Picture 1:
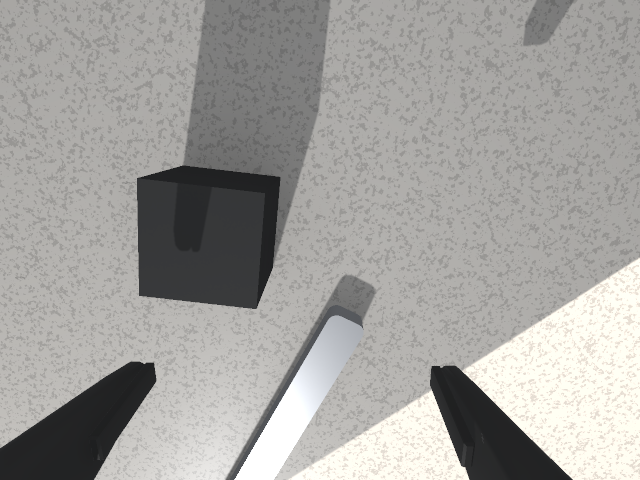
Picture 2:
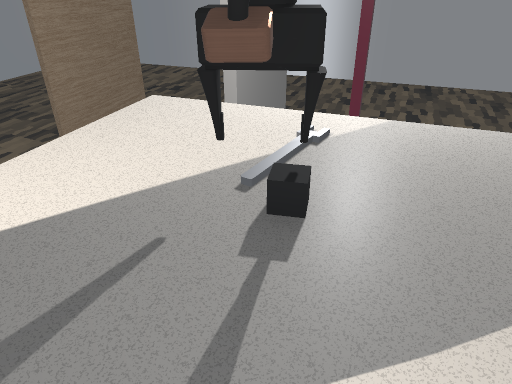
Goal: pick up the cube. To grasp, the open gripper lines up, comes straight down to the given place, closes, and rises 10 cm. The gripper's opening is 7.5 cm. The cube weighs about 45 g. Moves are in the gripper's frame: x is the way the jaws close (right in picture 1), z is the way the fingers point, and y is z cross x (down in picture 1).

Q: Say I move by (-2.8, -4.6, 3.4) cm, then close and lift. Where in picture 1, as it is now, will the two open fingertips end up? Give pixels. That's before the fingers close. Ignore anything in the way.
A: (98, 186) and (326, 187)

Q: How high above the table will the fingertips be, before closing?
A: 2.1 cm

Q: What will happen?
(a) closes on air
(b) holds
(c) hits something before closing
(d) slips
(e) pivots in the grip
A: b
